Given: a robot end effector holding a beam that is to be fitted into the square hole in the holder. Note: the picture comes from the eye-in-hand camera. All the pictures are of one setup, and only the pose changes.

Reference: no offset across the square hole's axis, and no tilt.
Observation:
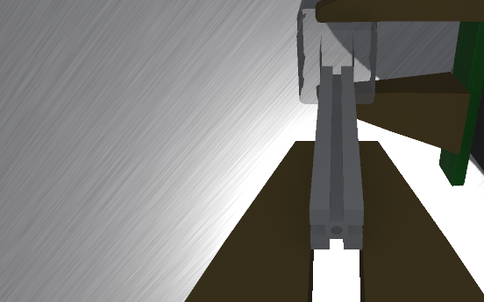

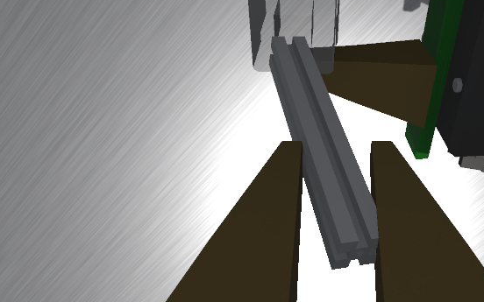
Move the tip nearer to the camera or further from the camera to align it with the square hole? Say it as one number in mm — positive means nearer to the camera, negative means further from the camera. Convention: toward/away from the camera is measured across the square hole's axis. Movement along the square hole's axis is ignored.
2.0

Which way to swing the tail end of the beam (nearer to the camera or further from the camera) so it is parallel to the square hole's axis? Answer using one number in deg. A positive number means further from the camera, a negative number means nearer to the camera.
-6

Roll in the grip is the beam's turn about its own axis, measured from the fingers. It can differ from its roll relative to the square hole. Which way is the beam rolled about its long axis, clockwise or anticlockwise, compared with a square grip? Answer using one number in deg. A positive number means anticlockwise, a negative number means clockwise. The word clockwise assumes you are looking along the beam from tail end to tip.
-12

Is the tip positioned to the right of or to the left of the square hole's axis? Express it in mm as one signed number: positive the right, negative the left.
-1.0

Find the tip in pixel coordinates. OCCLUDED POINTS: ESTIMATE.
(286, 50)

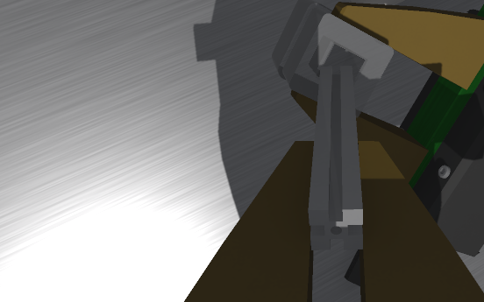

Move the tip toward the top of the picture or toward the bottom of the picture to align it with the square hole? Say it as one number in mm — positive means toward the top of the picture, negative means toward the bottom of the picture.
3.5

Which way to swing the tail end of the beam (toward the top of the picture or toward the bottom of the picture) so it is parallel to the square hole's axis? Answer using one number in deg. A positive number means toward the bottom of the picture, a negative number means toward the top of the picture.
-9

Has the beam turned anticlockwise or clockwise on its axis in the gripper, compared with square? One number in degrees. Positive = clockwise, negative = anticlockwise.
-2

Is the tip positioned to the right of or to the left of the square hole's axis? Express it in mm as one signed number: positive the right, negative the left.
-2.1

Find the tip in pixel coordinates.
(336, 80)

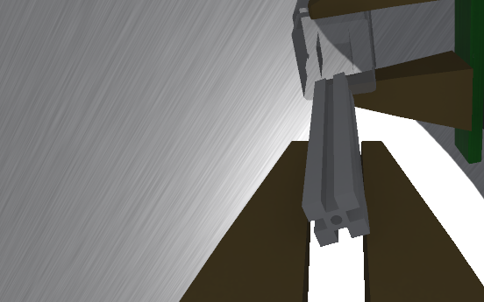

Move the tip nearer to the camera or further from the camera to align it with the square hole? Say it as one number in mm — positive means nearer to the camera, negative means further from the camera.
4.1

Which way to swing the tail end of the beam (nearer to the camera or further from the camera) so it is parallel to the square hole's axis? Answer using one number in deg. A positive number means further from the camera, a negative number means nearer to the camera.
5

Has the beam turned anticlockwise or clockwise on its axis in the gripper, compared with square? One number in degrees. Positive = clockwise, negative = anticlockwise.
-19

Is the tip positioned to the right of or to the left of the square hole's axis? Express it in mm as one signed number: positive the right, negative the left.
-0.1

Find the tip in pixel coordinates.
(334, 90)

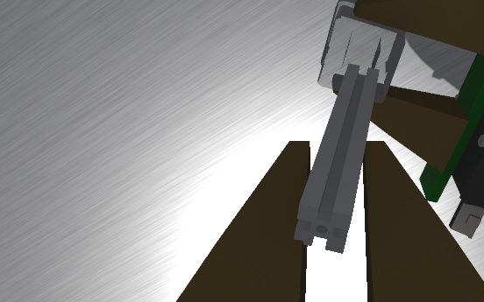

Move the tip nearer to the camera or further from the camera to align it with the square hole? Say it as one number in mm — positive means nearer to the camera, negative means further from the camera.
-2.4

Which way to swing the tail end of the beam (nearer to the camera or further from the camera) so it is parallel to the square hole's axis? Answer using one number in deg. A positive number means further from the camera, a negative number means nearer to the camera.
-2

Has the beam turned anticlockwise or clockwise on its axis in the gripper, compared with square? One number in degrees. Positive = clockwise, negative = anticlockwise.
9

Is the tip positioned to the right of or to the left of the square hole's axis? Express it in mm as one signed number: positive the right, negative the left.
1.2

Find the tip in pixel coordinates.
(361, 80)

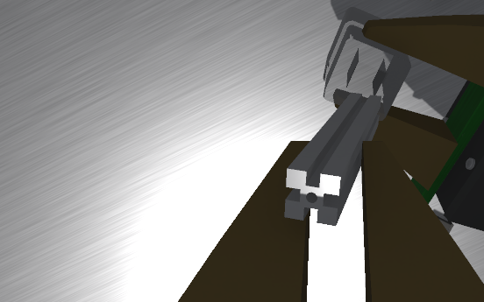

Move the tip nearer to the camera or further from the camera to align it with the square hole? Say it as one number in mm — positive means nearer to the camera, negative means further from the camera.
-1.3

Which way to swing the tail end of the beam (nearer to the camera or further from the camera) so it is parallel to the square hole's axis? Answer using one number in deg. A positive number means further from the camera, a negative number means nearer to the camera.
11

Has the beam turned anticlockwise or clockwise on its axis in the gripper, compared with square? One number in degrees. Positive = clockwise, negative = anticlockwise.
5

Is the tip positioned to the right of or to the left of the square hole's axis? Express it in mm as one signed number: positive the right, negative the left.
-0.9

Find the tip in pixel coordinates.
(364, 109)

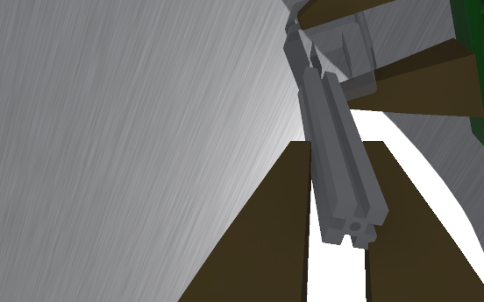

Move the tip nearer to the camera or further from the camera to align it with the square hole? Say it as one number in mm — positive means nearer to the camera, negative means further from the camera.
0.4

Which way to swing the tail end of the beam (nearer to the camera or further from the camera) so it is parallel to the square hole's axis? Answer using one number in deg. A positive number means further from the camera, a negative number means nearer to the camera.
2

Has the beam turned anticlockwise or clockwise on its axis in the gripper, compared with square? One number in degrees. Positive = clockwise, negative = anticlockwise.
18

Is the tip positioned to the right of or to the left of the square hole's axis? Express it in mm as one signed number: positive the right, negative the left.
-4.5

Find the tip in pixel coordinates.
(316, 83)

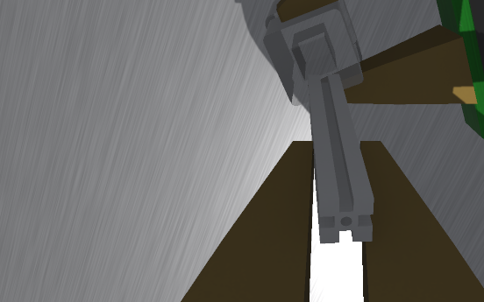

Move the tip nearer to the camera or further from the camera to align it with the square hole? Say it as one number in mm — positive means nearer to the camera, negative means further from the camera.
7.2

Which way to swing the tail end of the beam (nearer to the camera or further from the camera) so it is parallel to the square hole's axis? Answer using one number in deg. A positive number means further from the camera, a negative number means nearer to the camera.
2

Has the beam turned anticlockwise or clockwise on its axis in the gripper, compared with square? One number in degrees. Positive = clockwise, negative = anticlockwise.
0

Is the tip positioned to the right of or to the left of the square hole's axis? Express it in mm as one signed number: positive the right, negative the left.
3.0

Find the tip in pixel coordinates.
(323, 89)
